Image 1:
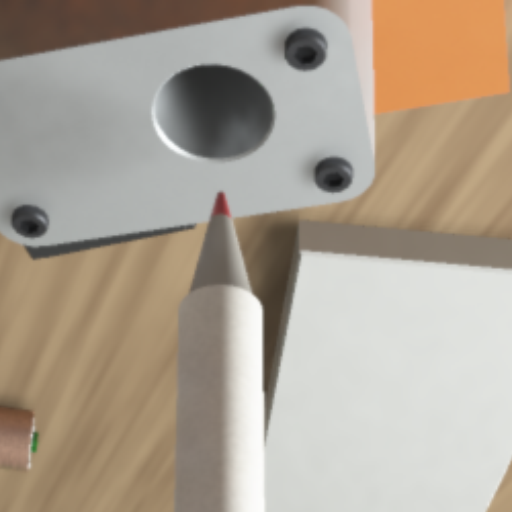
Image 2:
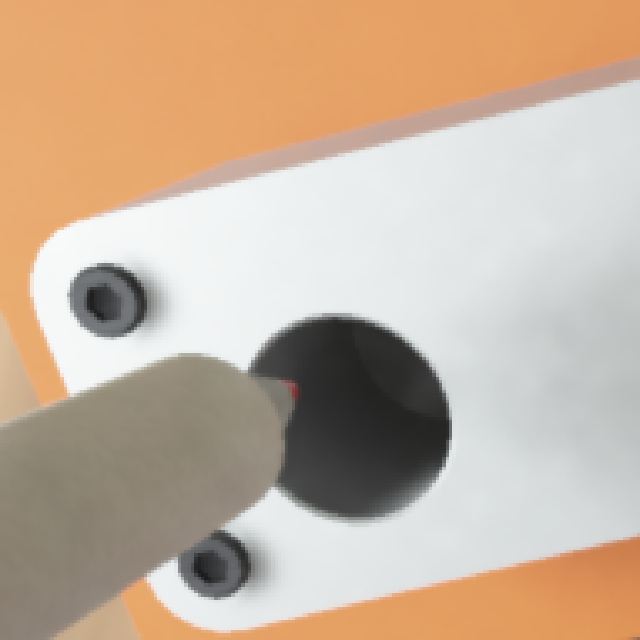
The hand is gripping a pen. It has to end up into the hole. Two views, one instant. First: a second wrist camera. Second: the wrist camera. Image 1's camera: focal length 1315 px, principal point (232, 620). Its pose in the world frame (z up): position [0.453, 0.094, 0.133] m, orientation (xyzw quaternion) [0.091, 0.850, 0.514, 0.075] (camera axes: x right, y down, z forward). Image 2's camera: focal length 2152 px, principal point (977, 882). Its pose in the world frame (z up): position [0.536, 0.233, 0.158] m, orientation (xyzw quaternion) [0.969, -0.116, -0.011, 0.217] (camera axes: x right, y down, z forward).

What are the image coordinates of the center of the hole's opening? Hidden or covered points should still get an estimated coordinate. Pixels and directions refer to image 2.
(348, 421)
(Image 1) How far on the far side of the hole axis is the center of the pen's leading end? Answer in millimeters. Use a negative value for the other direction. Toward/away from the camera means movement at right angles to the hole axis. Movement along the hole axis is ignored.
+4.2
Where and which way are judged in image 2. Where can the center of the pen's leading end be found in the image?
(291, 389)
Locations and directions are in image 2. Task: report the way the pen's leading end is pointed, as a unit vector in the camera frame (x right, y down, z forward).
[0.00, -0.37, 0.93]
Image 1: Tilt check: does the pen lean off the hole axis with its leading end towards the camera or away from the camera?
towards
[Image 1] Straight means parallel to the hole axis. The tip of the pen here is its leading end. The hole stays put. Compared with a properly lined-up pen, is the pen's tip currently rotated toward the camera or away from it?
The tip is rotated 3° toward the camera.
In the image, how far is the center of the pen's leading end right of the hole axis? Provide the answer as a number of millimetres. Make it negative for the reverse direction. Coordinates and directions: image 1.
+1.5
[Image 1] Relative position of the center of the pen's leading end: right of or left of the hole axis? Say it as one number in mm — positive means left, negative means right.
-1.5
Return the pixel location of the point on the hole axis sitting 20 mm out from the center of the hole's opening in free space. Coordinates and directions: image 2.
(275, 490)
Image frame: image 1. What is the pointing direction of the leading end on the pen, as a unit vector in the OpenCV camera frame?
[0.00, -0.91, 0.41]
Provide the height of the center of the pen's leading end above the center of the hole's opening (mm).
9.2 mm
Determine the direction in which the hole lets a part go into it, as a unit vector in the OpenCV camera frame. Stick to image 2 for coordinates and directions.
[-0.03, -0.42, 0.91]
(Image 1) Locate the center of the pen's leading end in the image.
(220, 194)
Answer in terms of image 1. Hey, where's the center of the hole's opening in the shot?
(213, 115)
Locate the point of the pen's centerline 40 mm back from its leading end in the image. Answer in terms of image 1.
(219, 469)
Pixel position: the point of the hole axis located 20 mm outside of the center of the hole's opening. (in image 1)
(206, 234)
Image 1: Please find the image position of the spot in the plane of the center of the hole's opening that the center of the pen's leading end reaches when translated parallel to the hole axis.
(223, 141)
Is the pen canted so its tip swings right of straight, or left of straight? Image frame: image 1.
Left
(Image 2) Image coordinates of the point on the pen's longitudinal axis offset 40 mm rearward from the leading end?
(55, 513)
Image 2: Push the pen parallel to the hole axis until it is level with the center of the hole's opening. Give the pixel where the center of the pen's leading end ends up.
(323, 362)
